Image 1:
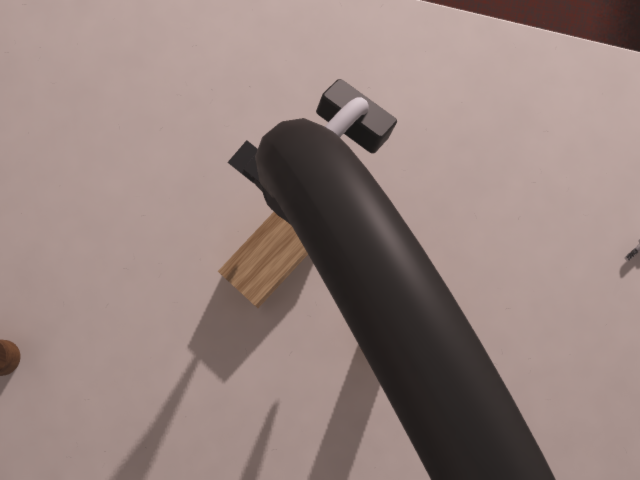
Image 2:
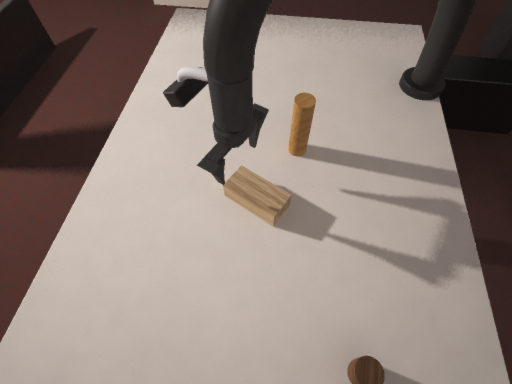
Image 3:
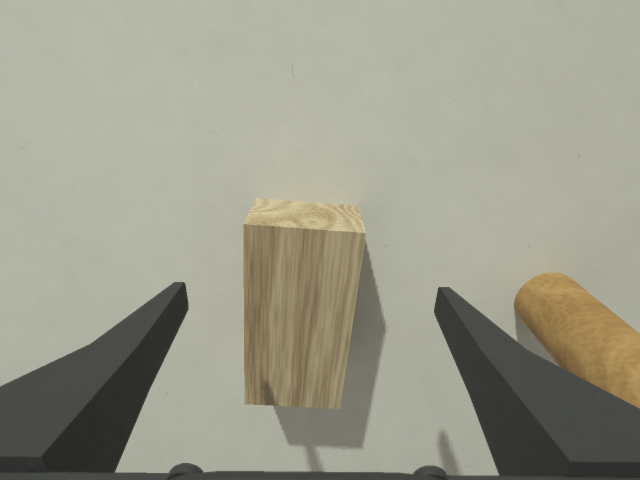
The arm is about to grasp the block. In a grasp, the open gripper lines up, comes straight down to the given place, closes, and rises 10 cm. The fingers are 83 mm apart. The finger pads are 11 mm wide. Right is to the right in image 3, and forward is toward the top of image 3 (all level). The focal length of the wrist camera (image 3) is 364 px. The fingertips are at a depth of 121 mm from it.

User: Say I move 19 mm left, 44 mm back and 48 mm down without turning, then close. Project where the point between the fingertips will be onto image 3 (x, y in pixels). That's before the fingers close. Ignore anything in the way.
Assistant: (275, 316)

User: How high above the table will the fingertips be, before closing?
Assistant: 18 mm

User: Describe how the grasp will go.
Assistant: It's held firmly, and lifts cleanly.

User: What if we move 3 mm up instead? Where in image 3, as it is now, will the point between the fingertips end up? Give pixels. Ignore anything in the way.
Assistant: (312, 301)

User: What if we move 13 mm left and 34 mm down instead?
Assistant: (281, 251)

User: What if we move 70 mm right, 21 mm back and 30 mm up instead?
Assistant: (557, 418)

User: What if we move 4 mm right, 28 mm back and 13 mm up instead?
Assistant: (323, 389)
